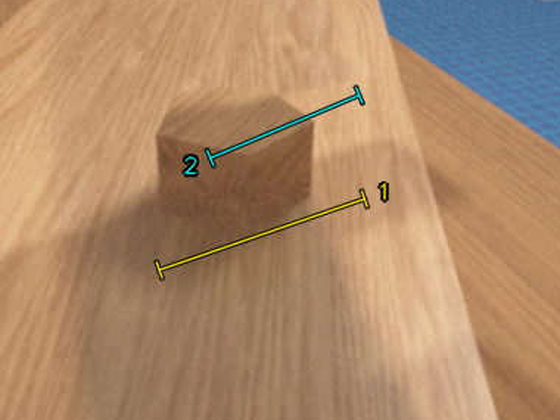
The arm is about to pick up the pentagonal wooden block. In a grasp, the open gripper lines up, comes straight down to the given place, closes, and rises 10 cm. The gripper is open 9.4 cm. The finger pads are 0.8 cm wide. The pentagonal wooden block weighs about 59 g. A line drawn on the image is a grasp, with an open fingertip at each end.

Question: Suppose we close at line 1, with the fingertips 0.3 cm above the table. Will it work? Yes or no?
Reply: No
